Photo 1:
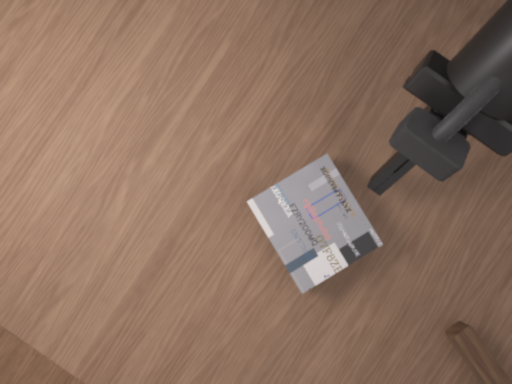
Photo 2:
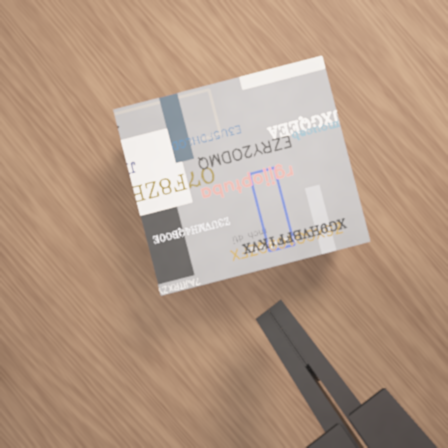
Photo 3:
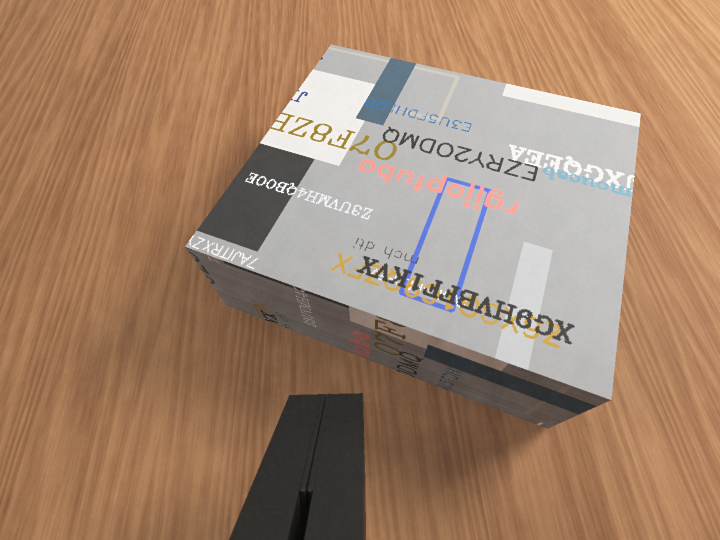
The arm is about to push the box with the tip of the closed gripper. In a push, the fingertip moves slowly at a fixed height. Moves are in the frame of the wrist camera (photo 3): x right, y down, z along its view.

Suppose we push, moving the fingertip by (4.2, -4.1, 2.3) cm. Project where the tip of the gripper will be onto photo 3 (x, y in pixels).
(470, 269)

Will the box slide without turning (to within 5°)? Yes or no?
No
